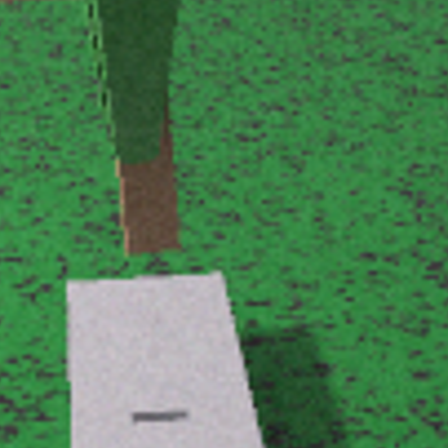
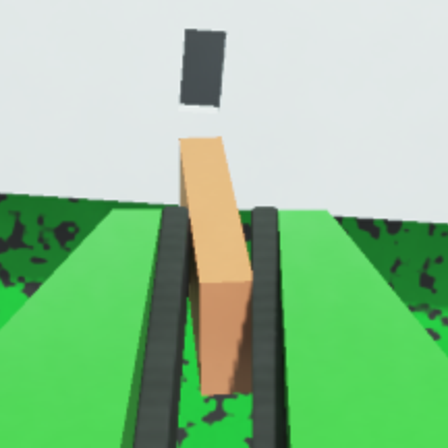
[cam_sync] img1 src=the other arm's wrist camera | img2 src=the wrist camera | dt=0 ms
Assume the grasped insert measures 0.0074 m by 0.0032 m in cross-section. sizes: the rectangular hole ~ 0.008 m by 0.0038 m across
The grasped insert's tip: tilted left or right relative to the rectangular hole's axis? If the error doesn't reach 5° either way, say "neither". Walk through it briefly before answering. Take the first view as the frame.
Tip at (153, 250)
10 mm back along its center line: (146, 178)
If it were straight, that would be at (149, 179)
The difference has a component of 2.8 px left
At about 7.35 px/mm, that's 2.8 / 7.35 = 0.4 mm
Its back end leans asin(0.4 / 10) = 2° that way, so its tip points right
Answer: neither

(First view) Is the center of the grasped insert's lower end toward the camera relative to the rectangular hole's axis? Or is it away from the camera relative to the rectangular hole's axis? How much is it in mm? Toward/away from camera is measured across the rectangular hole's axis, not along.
0.0 mm

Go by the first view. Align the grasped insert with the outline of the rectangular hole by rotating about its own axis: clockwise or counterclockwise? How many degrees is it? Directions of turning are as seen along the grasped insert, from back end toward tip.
Clockwise, 5°

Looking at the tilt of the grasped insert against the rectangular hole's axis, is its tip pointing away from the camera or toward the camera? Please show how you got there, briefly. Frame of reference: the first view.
If it were straight, the grasped insert would be seen about 73° from end-on
It's seen about 77° from end-on
Its back end leans 77 - 73 = 4° away from the camera, so its tip points toward the camera
Answer: Toward
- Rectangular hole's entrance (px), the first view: (159, 416)
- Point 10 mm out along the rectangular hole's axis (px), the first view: (156, 349)
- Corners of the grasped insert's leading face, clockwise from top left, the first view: (125, 250), (178, 244), (181, 249), (127, 255)
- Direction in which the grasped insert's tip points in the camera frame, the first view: [0.09, 0.95, 0.29]
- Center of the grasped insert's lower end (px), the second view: (200, 183)
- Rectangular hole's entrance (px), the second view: (202, 71)
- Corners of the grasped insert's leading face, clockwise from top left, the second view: (178, 138), (221, 136), (222, 228), (180, 229)
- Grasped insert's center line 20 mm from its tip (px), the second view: (221, 306)
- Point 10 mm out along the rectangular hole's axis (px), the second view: (202, 111)
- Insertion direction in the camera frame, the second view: [-0.03, -0.30, 0.95]
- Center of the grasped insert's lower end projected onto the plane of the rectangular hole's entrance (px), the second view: (202, 72)
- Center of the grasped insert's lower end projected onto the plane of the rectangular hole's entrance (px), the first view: (160, 416)

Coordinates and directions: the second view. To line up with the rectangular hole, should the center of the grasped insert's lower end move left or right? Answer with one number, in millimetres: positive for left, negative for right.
0.0
